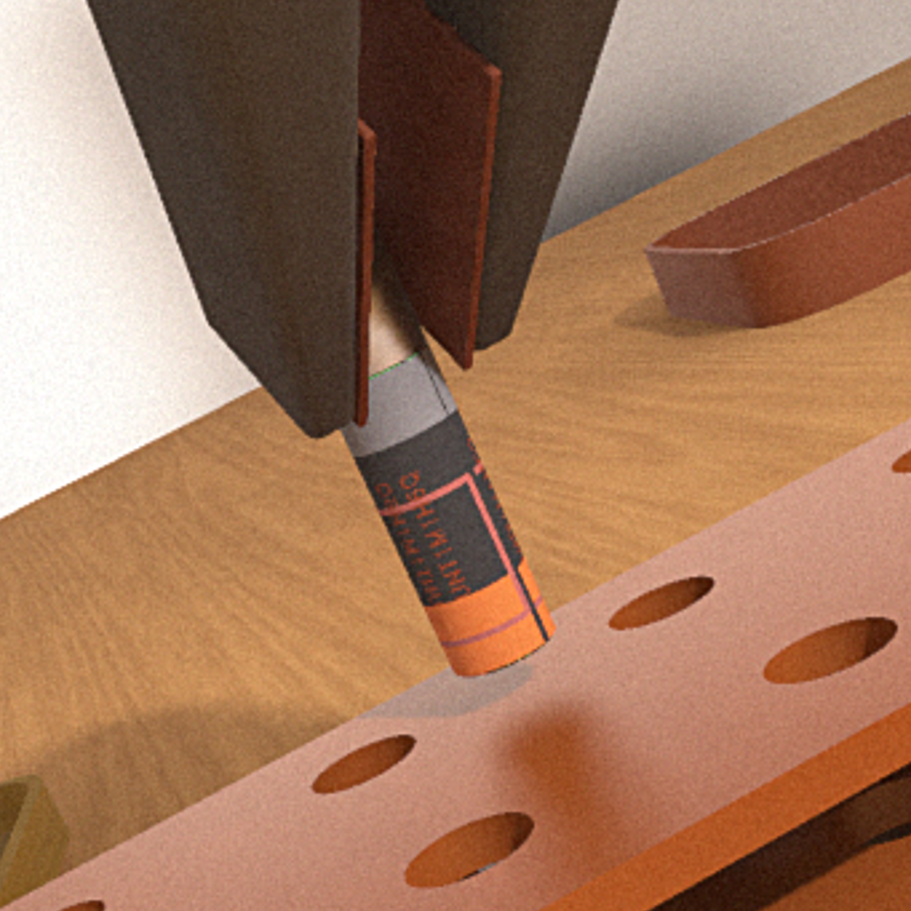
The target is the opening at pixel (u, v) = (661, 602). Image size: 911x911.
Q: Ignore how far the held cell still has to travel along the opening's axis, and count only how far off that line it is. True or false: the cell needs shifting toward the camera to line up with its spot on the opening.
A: False
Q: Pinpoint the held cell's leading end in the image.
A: (505, 652)
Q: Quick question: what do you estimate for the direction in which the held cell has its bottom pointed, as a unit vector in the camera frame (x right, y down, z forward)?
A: [0.43, 0.86, 0.28]
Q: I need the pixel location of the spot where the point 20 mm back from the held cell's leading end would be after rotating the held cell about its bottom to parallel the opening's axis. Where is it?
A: (418, 461)
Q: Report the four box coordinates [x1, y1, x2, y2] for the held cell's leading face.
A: [457, 627, 555, 678]
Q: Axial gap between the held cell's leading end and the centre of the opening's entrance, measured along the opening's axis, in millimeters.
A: 4 mm
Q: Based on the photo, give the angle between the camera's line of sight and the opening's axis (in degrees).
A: 73.8
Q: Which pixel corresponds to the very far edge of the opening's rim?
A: (652, 589)
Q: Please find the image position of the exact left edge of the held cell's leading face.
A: (457, 674)
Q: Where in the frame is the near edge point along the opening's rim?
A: (669, 616)
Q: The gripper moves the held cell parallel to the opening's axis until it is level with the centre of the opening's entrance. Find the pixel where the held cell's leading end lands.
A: (522, 688)
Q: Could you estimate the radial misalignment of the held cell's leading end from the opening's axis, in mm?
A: 17
